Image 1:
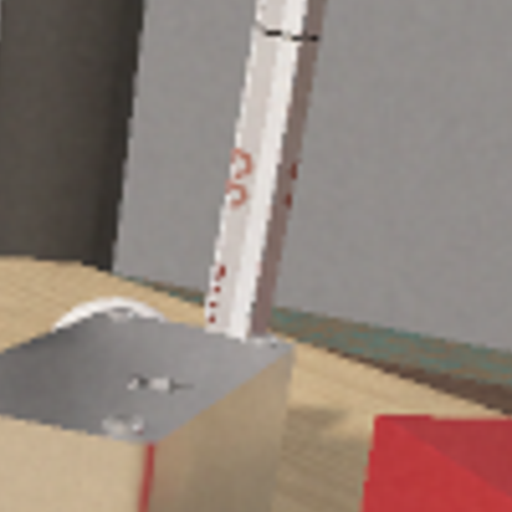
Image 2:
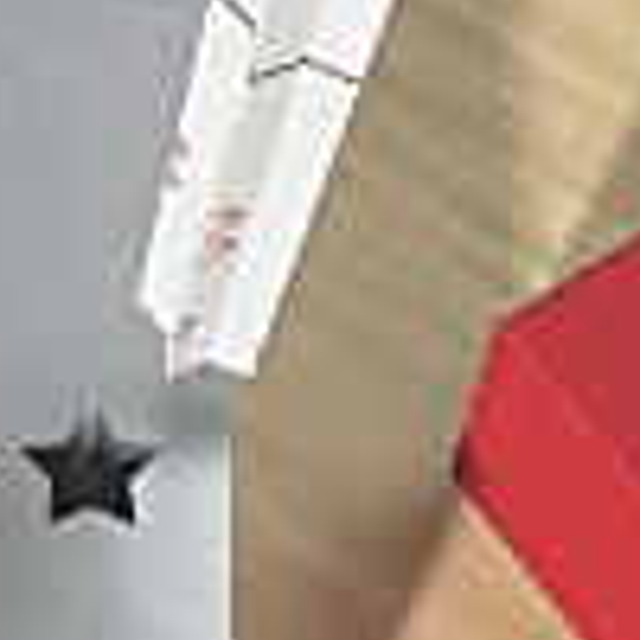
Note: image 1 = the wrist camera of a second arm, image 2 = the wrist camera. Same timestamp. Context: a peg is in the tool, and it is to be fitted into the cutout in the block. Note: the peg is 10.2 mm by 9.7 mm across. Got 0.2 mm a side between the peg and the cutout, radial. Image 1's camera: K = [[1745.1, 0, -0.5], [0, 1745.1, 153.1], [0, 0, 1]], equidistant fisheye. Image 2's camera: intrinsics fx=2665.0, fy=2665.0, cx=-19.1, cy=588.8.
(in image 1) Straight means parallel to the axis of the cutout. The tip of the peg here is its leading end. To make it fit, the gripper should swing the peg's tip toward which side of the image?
Right
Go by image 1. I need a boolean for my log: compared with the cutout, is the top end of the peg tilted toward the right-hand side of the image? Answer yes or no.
yes
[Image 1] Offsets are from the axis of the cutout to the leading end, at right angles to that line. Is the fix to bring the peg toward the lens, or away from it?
Toward the lens, 5.8 mm.
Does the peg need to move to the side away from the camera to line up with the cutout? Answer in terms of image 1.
No
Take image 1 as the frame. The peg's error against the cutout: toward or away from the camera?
Away
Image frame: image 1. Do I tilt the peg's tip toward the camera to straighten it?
Yes.
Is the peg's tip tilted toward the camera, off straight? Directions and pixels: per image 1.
No.
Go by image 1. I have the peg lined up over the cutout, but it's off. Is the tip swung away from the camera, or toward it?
Away from the camera.
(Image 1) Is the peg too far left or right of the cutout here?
right
